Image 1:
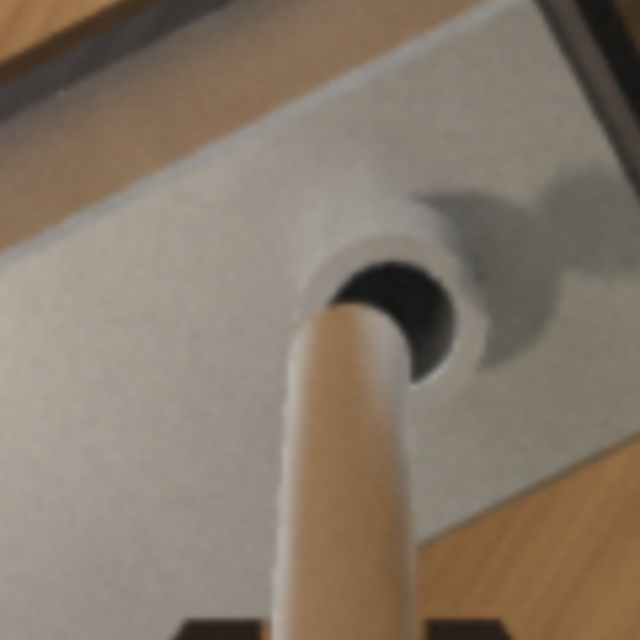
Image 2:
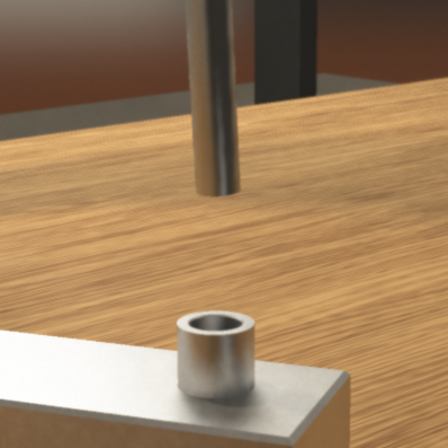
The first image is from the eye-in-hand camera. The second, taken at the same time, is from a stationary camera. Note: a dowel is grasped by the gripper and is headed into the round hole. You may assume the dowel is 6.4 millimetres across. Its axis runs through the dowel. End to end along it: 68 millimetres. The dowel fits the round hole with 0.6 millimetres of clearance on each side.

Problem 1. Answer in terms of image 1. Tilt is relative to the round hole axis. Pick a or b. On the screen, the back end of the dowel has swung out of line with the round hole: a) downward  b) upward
a
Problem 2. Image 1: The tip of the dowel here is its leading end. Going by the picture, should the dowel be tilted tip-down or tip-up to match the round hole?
tip-down
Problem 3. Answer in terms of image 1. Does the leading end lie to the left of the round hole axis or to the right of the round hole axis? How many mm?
2 mm left
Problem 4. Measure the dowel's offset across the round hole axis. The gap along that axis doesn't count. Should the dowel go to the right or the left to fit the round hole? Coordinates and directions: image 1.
It should go to the right.
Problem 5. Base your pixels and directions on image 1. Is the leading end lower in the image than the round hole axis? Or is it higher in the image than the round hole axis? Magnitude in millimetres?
3 mm higher
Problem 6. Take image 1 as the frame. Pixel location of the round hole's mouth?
[391, 326]
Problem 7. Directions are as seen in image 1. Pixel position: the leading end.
[349, 361]
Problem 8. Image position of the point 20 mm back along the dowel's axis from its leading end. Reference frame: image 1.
[347, 493]
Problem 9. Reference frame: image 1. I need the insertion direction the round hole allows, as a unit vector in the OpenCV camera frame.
[0.00, -0.24, 0.97]
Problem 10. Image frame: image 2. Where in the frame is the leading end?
[218, 191]
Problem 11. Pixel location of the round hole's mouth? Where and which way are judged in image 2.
[215, 322]
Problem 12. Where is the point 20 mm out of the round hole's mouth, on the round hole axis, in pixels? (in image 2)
[214, 185]
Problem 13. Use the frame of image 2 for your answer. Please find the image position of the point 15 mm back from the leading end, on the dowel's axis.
[212, 86]
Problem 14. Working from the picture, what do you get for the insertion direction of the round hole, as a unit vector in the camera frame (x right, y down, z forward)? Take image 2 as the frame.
[0.01, 0.97, 0.24]
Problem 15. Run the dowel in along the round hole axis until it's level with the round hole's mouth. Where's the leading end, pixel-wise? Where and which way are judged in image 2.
[219, 314]
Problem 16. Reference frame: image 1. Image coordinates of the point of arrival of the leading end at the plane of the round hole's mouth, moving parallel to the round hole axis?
[349, 278]
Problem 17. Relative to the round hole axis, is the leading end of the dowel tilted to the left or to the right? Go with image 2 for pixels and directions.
right
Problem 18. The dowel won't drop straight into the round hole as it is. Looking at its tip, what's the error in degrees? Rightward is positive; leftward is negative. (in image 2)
+3°
